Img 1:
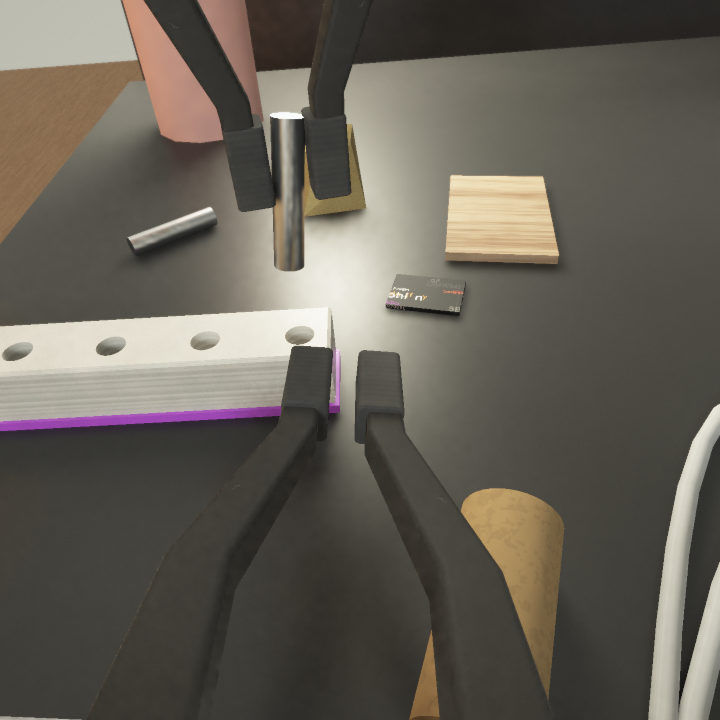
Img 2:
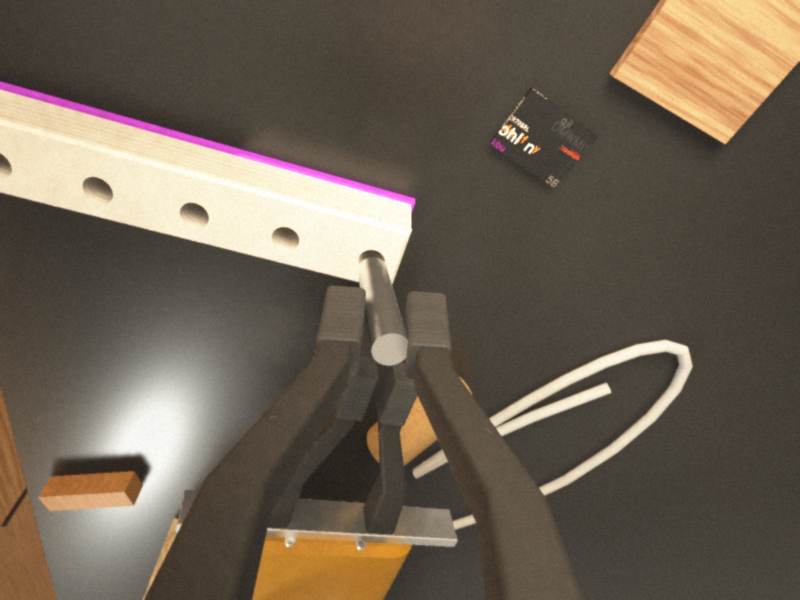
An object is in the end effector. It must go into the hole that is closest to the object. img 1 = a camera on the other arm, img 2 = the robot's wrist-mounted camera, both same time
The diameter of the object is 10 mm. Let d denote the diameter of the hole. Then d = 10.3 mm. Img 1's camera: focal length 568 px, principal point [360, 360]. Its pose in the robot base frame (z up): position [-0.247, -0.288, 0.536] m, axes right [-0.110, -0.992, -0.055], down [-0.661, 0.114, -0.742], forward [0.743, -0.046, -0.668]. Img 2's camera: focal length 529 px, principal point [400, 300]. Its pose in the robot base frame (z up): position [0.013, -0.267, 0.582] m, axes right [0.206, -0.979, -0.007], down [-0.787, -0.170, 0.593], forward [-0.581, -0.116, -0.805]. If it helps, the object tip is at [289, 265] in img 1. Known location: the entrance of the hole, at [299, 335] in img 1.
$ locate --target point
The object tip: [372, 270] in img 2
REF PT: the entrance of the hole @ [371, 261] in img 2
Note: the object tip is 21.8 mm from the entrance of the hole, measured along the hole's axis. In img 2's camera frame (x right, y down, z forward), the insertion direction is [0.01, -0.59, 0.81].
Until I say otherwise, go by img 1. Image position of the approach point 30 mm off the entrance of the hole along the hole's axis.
[287, 260]
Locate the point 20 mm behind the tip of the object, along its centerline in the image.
[288, 206]
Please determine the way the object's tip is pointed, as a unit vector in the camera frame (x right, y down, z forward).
[-0.06, 0.84, 0.54]
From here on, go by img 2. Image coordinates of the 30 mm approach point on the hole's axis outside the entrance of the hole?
[367, 309]
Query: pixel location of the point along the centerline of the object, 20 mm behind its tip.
[379, 300]
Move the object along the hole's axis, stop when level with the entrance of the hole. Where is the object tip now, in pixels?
[375, 238]
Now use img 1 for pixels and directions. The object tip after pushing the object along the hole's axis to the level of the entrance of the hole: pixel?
[297, 317]
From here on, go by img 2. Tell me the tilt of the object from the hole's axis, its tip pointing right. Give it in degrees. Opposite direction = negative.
-8
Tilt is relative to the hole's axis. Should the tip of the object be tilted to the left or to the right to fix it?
The tip should be tilted to the right.
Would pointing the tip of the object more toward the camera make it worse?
No
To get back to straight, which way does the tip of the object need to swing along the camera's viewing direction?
Toward the camera
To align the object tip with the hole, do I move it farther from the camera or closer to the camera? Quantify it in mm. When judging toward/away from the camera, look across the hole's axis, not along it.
10 mm farther
